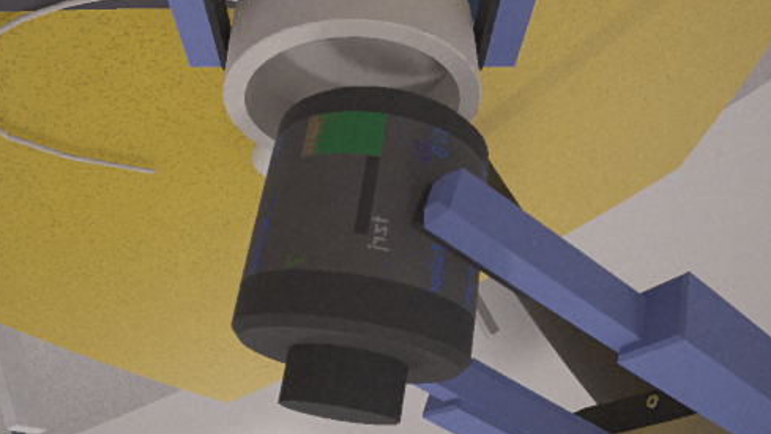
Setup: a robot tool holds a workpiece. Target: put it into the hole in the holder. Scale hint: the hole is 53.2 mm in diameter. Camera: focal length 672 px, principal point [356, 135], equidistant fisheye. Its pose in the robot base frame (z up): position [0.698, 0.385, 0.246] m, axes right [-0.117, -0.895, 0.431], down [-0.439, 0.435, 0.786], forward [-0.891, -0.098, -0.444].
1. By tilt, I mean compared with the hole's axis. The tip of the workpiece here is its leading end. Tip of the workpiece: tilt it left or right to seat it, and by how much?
Left by 9°
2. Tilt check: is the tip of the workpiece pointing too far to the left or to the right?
right
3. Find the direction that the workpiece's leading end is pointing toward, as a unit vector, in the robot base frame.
[-0.10, -0.56, -0.82]
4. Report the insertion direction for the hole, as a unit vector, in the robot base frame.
[-0.09, -0.42, -0.90]
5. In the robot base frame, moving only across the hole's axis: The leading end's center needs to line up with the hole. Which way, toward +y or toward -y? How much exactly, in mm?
+y, 6.4 mm
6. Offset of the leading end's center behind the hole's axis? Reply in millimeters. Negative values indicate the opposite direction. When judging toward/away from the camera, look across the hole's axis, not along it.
3.9
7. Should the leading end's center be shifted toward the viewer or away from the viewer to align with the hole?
toward
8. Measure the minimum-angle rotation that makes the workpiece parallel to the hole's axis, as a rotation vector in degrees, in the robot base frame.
[9, -1, -1]
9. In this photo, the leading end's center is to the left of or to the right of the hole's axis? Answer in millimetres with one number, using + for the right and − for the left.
7.6
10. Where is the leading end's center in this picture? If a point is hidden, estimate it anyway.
[383, 142]
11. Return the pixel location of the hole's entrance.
[352, 106]
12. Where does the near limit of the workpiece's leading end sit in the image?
[385, 87]
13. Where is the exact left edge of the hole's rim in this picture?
[245, 107]
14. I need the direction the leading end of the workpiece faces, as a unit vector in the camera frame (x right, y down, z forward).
[0.16, -0.85, 0.51]
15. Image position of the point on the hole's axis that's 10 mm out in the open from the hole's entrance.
[352, 140]
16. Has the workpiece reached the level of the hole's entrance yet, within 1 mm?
no
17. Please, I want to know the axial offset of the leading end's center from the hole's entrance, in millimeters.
8.4 mm
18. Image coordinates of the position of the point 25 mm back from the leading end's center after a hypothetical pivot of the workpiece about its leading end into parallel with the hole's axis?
[386, 237]
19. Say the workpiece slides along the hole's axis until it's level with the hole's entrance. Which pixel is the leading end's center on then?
[383, 114]
